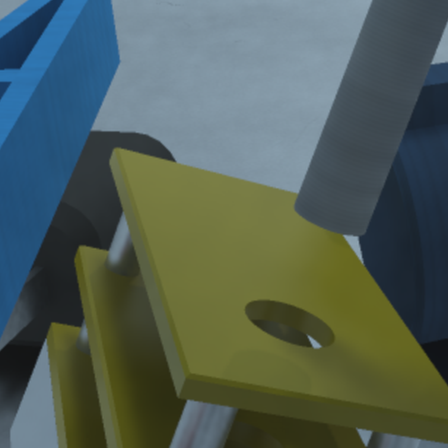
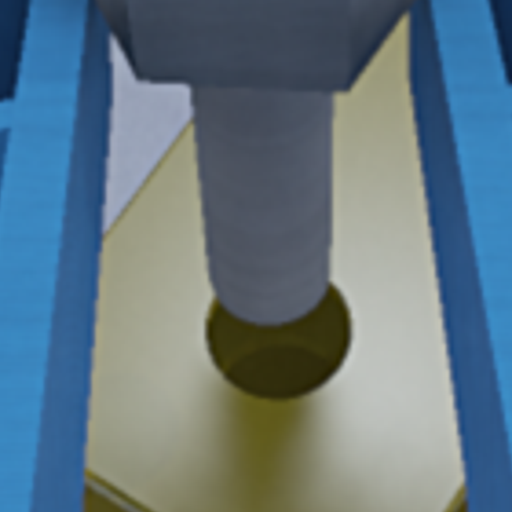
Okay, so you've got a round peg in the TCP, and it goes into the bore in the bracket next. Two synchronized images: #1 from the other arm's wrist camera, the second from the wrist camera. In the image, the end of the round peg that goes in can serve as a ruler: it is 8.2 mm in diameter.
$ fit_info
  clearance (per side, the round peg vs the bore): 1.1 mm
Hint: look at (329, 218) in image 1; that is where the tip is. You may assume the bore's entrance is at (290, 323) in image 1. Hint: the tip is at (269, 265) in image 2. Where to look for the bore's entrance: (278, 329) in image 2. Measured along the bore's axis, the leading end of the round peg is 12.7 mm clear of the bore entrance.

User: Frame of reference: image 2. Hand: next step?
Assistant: It's lined up and straight, so push it straight in.
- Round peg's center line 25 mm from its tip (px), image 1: (413, 2)
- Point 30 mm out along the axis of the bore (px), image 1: (387, 70)
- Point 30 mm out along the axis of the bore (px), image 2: (272, 156)
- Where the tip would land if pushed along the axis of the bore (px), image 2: (272, 332)
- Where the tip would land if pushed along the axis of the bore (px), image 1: (288, 324)
